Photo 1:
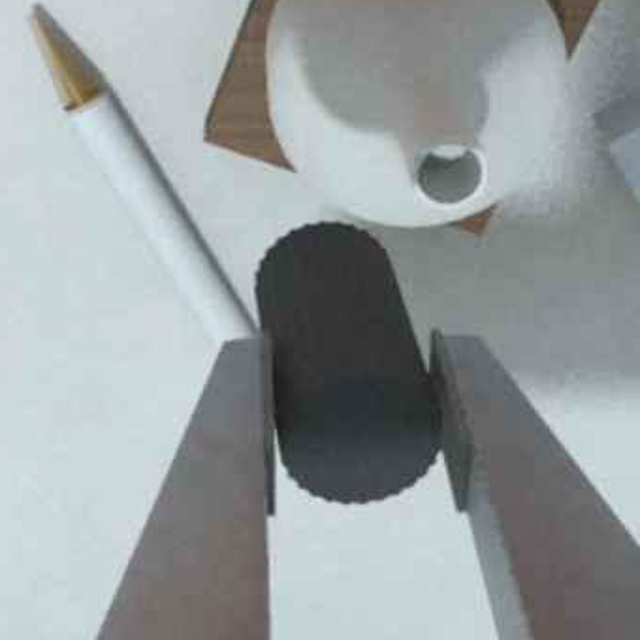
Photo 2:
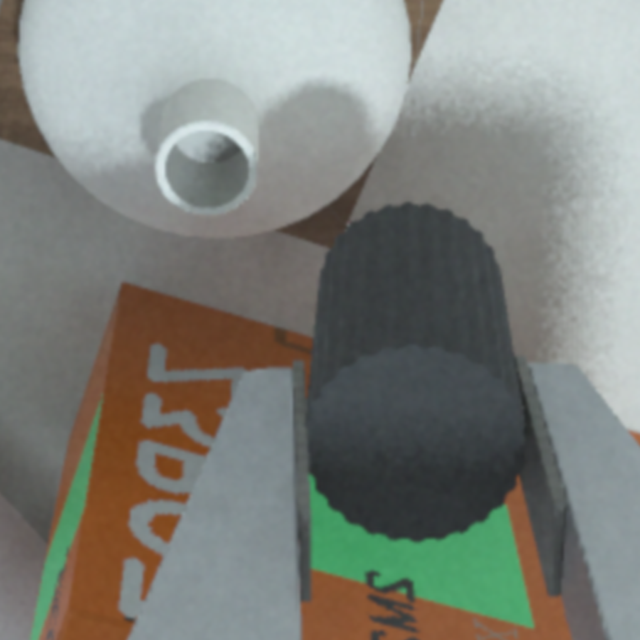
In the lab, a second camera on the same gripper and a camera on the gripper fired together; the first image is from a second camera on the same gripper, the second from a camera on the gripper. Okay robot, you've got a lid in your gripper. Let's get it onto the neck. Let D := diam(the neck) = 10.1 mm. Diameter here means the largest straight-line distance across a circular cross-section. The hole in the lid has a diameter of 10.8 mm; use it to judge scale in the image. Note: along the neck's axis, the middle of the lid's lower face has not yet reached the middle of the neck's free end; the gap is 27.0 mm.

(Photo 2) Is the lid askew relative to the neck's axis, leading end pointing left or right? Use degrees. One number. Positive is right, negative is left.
+4
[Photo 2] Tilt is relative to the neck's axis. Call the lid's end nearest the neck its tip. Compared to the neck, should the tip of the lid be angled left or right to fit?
Left.
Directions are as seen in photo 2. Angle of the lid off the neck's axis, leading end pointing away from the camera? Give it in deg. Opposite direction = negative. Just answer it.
+4
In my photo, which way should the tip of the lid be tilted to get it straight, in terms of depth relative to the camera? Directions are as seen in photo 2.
Toward the camera
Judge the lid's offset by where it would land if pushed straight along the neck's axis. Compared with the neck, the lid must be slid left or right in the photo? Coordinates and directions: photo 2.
Left
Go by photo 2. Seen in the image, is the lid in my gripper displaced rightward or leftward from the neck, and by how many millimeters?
Rightward, 17.8 mm
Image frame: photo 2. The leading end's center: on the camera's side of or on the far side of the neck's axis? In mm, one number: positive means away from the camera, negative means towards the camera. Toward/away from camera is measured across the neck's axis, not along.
0.0
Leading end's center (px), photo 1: x=323, y=281
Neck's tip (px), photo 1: x=449, y=174
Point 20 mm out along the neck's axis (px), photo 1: x=475, y=244
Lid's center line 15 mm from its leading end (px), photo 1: x=343, y=362
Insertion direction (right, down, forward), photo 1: [-0.02, -0.46, 0.89]
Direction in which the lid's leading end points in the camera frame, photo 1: [-0.09, -0.52, 0.85]
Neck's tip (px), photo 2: x=207, y=169
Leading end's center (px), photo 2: x=410, y=288
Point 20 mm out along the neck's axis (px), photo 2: x=200, y=260
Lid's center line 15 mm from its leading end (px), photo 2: x=412, y=367
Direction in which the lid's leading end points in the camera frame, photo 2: [0.05, -0.39, 0.92]
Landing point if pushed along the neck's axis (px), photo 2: x=388, y=160
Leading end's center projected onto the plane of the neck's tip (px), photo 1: x=311, y=181
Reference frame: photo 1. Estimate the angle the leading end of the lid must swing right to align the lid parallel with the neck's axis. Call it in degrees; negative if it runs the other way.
+3
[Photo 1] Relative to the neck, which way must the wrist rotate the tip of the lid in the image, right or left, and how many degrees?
Right, 3 degrees
